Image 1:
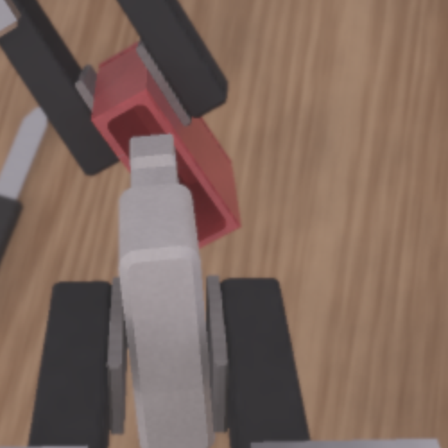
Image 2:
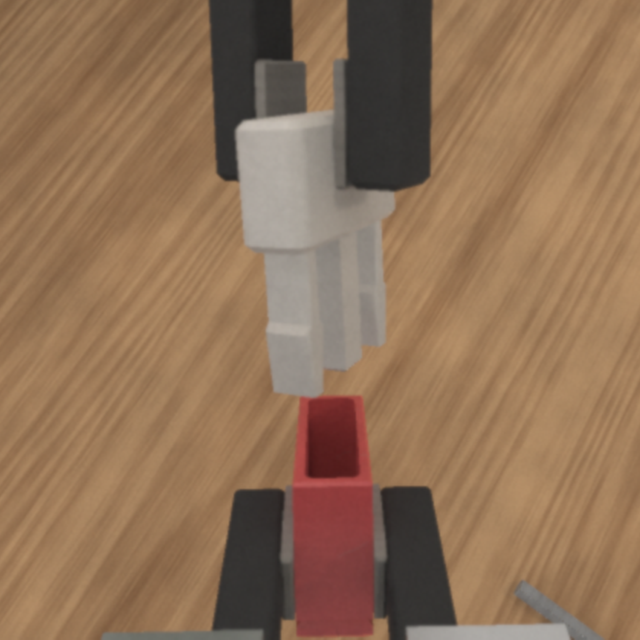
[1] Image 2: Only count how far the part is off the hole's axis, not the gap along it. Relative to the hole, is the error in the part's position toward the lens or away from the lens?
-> Toward the lens

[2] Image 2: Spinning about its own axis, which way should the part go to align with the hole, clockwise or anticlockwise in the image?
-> It should go anticlockwise.

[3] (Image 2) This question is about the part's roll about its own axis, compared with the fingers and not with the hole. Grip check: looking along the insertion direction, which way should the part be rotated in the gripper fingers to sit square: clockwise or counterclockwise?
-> Clockwise

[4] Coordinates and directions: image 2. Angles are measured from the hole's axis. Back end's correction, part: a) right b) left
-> a

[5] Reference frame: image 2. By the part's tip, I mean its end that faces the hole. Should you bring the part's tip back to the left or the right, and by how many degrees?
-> The left, 2.2°

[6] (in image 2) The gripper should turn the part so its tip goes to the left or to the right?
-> So the tip goes to the left.
